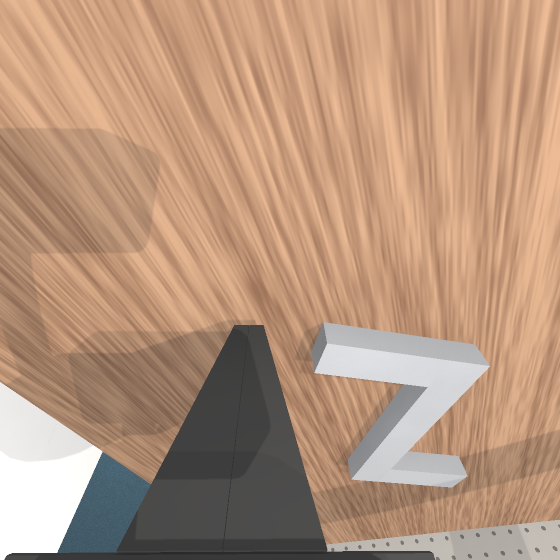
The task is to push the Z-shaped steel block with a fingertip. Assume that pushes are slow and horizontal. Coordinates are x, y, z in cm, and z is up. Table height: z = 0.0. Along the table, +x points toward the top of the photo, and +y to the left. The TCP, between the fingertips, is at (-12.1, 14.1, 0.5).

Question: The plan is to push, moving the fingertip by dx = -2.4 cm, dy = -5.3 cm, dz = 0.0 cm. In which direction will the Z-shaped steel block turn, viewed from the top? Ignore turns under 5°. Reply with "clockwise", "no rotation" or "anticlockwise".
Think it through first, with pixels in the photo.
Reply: The push goes from (249, 335) to (361, 369).
In the photo, it goes mostly right.
The center of mass is at (402, 423).
The push's line passes above the center of mass.
Pushing right, above the center of mass, turns it clockwise.
Answer: clockwise
